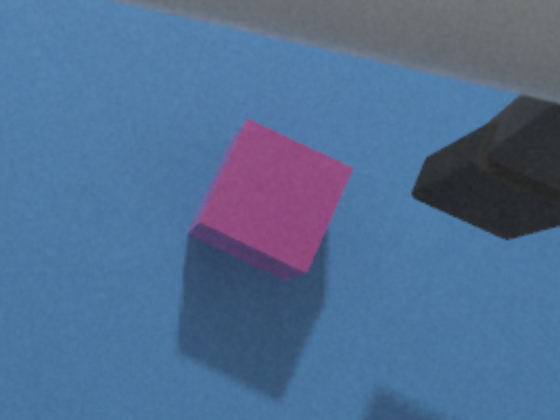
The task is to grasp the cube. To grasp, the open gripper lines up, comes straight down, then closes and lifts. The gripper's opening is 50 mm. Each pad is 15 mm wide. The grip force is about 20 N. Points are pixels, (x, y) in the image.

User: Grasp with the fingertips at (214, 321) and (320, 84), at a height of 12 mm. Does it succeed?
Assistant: Yes.
